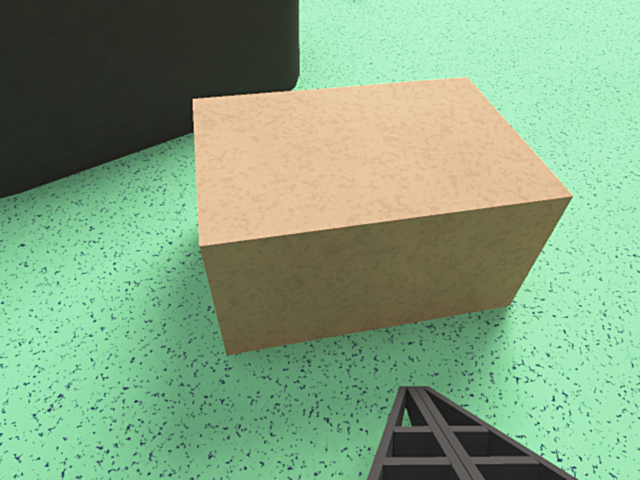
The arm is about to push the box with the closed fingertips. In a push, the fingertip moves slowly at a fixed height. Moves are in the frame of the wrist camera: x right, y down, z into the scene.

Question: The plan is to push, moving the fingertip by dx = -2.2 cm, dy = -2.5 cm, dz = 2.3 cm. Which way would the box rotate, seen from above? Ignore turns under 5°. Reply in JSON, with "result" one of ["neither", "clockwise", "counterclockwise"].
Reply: {"result": "clockwise"}

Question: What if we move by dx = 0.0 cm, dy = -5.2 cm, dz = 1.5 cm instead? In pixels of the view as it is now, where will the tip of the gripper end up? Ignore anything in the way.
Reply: (402, 193)
